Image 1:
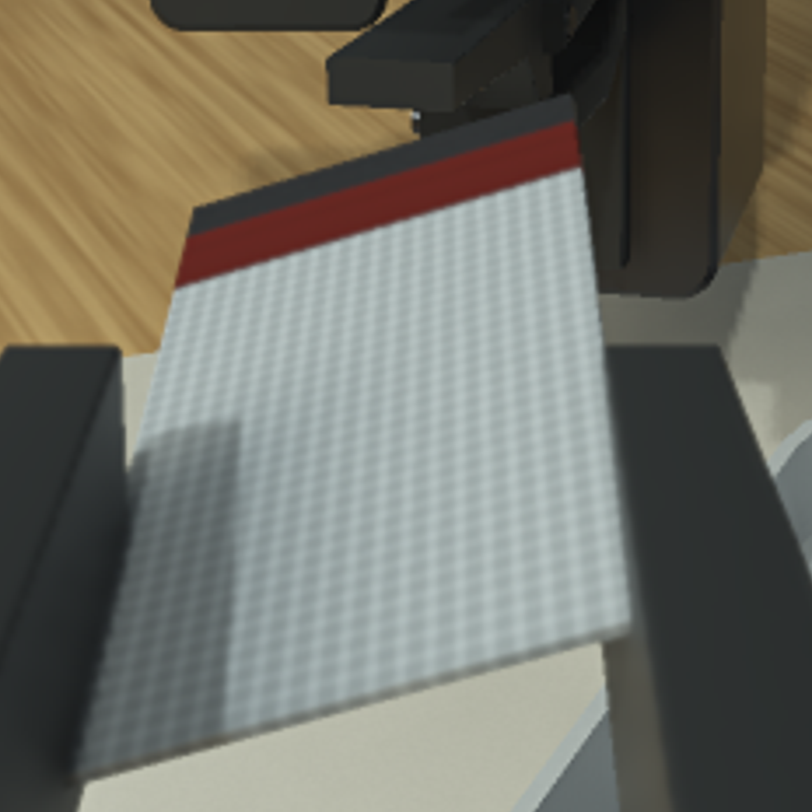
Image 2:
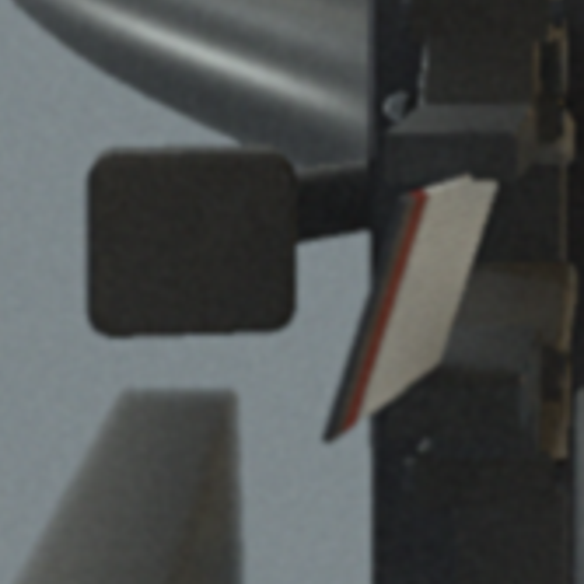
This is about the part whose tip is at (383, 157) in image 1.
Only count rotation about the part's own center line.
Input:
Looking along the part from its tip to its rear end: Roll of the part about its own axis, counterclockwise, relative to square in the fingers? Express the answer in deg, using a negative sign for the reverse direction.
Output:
-18.6
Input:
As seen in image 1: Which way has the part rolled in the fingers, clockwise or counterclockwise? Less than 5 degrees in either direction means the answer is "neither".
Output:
Counterclockwise
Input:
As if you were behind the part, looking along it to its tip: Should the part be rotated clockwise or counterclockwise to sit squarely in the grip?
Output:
Clockwise
